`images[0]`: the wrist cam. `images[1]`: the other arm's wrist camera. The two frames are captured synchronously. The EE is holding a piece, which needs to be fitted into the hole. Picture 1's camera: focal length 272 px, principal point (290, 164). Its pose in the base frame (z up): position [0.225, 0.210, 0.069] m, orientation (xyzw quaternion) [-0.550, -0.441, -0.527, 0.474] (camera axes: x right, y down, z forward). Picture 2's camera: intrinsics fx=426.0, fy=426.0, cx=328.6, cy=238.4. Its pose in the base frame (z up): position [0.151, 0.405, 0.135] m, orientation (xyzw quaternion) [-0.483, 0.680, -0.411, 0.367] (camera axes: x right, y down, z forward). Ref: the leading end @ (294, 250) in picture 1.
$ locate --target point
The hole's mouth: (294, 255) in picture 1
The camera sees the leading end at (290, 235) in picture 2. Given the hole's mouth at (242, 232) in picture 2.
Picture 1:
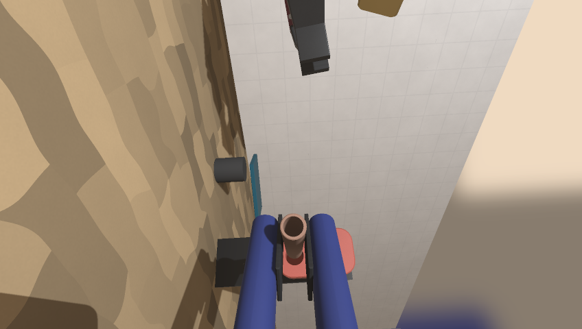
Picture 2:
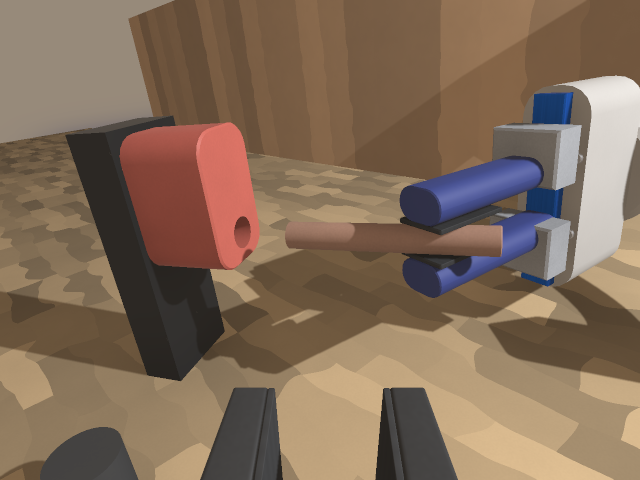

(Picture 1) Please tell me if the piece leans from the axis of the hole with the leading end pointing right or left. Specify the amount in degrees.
0°
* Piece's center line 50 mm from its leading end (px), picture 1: (293, 238)
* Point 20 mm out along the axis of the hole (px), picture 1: (294, 252)
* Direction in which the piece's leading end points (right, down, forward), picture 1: [0.02, 0.41, 0.91]
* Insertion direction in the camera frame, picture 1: [0.02, 0.41, 0.91]
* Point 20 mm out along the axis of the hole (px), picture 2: (285, 233)
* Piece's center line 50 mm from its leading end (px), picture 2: (413, 238)
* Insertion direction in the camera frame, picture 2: [-0.94, -0.03, 0.33]
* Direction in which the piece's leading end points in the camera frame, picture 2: [-0.94, -0.03, 0.33]
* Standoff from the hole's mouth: 23 mm
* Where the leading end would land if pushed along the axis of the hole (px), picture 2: (241, 233)
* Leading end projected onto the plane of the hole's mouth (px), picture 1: (294, 253)

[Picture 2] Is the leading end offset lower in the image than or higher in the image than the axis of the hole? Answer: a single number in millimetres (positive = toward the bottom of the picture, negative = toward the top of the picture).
1
